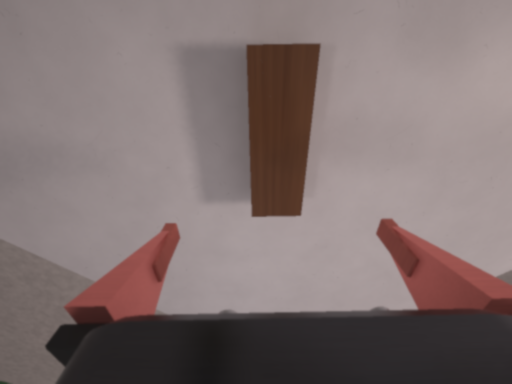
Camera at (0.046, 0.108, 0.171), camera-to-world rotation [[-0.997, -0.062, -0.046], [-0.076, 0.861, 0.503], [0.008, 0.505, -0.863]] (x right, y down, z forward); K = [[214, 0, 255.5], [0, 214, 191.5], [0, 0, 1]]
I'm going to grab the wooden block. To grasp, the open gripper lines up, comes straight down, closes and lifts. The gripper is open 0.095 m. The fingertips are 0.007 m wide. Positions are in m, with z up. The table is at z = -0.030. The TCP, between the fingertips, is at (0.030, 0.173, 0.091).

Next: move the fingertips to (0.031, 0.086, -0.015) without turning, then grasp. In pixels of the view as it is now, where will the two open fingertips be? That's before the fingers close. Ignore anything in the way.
(210, 34) and (345, 31)

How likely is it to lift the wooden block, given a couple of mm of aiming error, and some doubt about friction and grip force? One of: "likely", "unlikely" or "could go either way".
could go either way
